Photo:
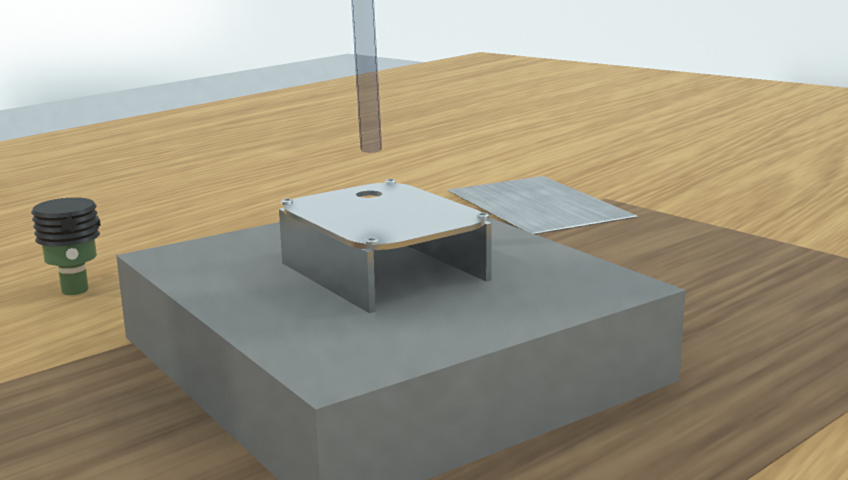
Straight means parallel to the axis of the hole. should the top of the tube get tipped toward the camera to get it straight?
no
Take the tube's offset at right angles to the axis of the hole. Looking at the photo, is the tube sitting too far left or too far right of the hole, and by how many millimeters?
Too far right, 1.8 mm
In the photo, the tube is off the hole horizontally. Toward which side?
The right side
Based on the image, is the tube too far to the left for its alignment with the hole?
No
